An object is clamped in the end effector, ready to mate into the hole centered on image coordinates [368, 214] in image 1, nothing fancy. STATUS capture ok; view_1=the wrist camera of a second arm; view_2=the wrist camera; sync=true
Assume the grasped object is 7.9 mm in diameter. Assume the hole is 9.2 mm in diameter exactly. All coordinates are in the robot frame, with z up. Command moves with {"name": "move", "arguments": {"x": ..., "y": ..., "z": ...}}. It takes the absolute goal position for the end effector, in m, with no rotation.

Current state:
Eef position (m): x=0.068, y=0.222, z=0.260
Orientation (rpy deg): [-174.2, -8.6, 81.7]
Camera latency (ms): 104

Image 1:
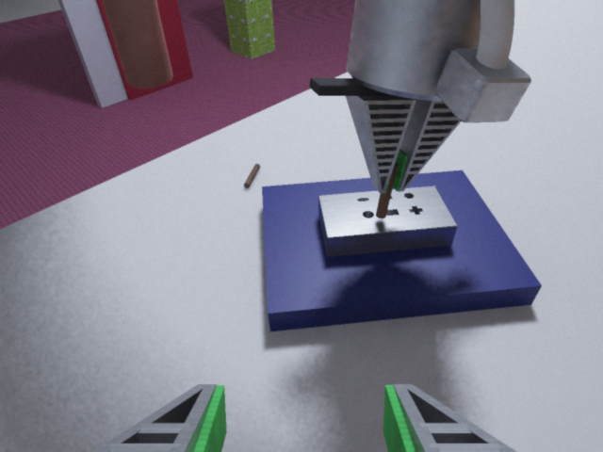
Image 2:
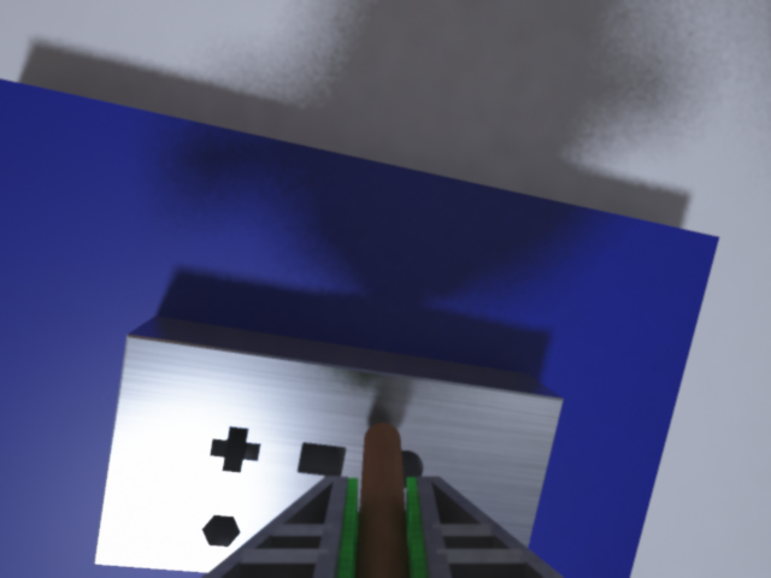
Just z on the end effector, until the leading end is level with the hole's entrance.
{"name": "move", "arguments": {"x": 0.068, "y": 0.222, "z": 0.255}}
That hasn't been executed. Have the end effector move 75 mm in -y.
{"name": "move", "arguments": {"x": 0.068, "y": 0.147, "z": 0.260}}
